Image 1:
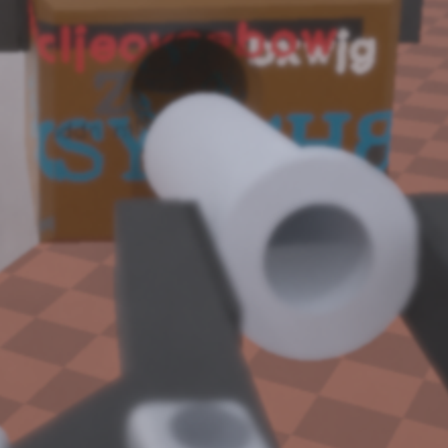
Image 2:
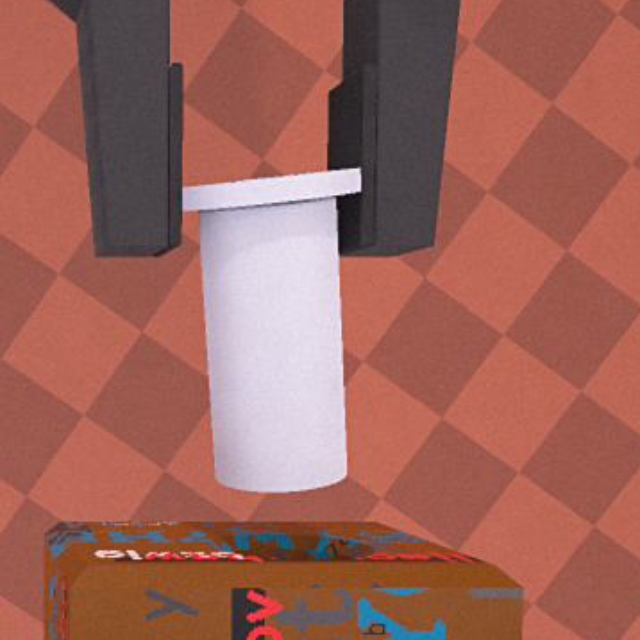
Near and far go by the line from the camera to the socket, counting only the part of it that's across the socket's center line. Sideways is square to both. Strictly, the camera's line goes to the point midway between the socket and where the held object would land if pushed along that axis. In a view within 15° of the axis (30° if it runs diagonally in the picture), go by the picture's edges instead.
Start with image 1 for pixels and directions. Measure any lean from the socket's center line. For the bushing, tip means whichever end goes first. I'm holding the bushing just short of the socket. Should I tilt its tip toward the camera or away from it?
Toward the camera.

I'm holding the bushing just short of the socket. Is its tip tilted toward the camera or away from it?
Away from the camera.

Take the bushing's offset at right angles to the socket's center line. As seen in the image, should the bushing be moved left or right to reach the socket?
Right

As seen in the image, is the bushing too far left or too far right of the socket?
Too far left

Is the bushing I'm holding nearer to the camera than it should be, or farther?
It's farther than it should be.

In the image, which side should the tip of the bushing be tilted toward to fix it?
Right
